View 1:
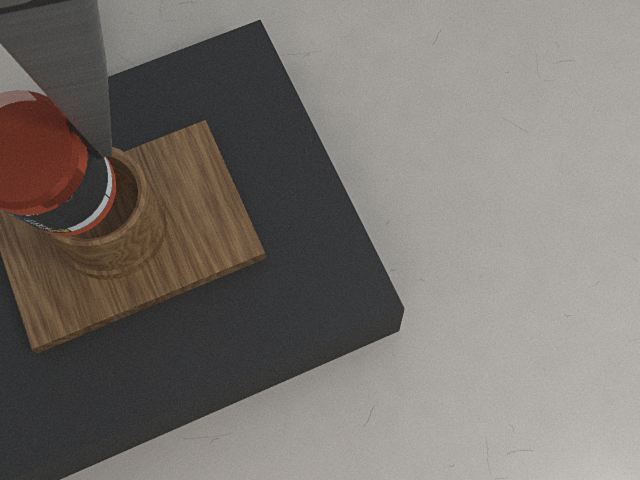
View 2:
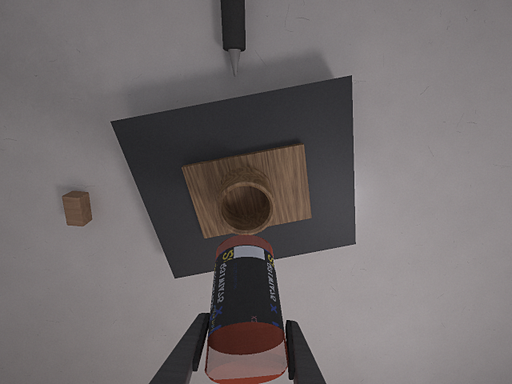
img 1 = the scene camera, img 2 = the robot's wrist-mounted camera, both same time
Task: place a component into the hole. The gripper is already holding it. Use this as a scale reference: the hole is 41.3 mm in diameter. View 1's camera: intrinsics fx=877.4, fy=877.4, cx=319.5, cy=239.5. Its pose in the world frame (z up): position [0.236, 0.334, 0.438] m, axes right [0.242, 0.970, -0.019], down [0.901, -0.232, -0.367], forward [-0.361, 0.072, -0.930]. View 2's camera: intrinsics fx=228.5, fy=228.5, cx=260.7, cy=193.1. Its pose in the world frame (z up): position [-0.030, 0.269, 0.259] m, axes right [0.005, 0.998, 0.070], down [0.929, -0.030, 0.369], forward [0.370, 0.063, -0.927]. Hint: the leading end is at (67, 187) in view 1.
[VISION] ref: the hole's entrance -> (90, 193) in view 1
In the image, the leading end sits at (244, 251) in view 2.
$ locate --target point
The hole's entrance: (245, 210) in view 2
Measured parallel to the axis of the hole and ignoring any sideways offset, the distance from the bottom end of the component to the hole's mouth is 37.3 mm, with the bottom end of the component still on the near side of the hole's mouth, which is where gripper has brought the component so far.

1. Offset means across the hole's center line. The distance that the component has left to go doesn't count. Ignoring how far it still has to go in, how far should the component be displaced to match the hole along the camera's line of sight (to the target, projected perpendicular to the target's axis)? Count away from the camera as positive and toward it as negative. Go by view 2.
-14.5 mm
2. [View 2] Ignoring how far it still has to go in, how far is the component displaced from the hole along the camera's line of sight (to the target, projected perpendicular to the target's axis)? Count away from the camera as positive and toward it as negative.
+14.5 mm
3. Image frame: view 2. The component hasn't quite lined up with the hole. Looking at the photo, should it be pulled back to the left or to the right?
It should be pulled back to the right.
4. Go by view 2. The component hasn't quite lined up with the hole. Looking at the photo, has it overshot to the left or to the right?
It has overshot to the left.
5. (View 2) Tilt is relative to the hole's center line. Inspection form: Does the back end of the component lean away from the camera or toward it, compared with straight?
The back end leans 15° away from the camera.
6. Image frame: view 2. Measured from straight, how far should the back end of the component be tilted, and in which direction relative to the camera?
15°, toward the camera
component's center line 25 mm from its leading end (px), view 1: (51, 175)
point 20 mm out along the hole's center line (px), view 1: (78, 174)
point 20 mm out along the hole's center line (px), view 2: (246, 221)
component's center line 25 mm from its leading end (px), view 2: (245, 284)
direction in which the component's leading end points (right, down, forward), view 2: [-0.08, -0.60, 0.80]
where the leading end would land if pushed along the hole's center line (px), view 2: (244, 225)
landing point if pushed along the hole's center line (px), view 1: (91, 223)
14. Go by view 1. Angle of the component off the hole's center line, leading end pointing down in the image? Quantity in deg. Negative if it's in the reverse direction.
-15
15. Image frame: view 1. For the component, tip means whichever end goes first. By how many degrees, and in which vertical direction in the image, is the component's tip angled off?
15° up
